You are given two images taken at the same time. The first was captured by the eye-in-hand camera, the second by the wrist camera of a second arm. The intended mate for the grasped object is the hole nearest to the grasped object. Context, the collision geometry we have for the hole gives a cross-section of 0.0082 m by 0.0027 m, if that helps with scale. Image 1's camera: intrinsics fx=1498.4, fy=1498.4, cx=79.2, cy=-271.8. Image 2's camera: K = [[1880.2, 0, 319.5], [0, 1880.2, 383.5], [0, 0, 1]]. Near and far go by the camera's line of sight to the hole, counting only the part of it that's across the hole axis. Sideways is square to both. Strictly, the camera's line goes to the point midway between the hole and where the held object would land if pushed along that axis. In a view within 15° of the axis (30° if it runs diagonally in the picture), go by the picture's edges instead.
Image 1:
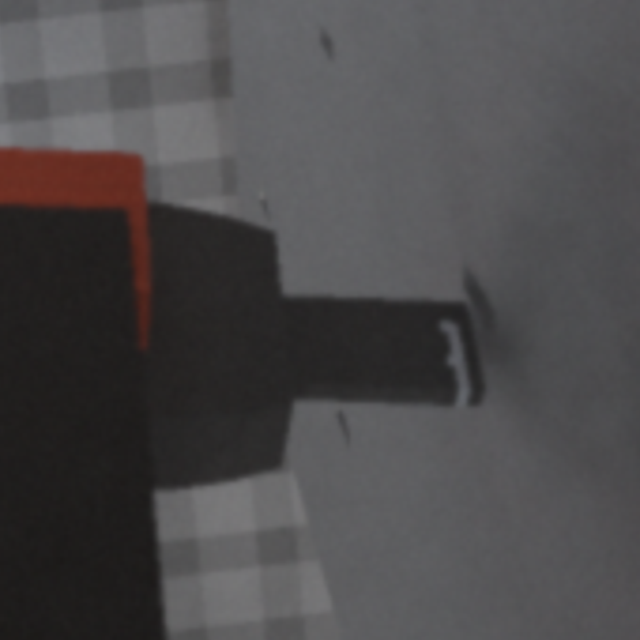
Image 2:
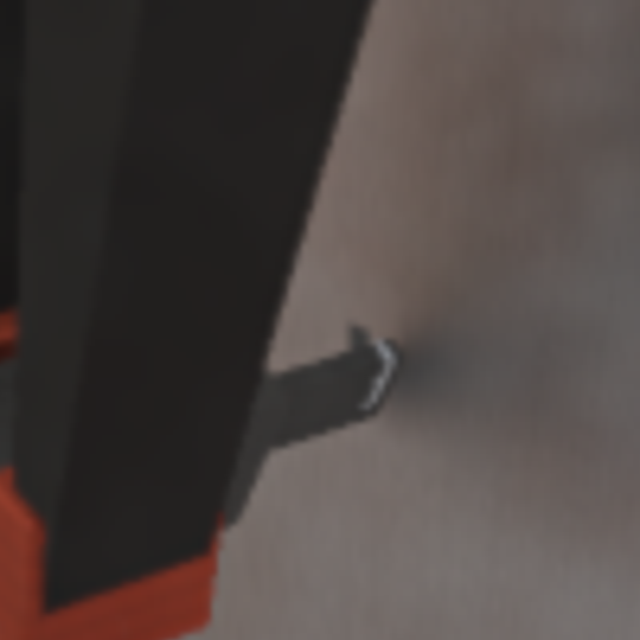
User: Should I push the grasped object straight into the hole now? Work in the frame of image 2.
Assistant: Not yet. Swing the grasped object's back end 6.4° to the near side, pivoting on its tip. Turn it 26.6° counterclockwise, as seen from its back end. Move the grasped object 1.1 mm toward the top of the picture and 3.9 mm to the far side. Then guide it straight in.
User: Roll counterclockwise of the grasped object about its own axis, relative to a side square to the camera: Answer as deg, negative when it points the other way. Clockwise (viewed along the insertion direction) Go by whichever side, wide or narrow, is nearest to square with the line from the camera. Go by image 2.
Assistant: 32.1
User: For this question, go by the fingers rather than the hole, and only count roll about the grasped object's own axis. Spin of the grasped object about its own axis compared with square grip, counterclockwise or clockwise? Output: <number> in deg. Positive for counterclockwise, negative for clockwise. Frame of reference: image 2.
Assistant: -15.4
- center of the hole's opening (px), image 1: [478, 298]
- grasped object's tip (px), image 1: [474, 353]
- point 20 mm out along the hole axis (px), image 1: [222, 319]
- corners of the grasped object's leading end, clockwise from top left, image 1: [467, 301], [486, 391], [481, 407], [463, 317]
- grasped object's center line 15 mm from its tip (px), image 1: [280, 345]
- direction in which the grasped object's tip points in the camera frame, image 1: [1.00, 0.04, -0.01]
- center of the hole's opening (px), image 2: [357, 372]
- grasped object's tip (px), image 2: [385, 377]
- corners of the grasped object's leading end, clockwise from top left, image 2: [392, 337], [407, 355], [378, 415], [364, 397]
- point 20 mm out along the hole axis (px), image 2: [176, 431]
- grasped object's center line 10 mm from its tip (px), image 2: [289, 408]
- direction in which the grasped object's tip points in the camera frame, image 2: [0.79, -0.25, 0.56]
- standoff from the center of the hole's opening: 0.7 mm
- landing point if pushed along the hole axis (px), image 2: [391, 375]
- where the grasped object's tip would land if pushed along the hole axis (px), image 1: [483, 352]
